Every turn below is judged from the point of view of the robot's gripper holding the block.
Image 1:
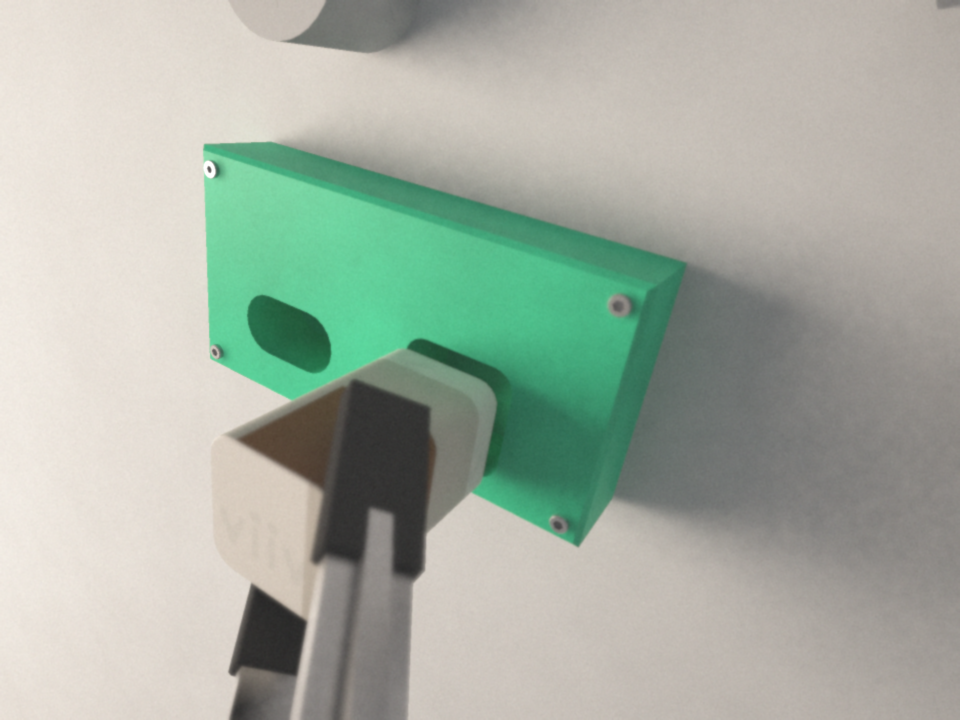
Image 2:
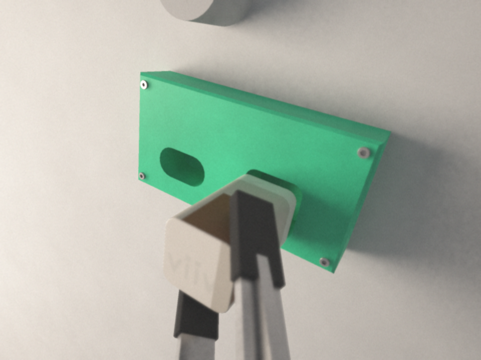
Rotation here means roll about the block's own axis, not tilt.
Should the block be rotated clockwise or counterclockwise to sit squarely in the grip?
Clockwise
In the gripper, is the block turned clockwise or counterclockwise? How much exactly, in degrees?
25 degrees counterclockwise
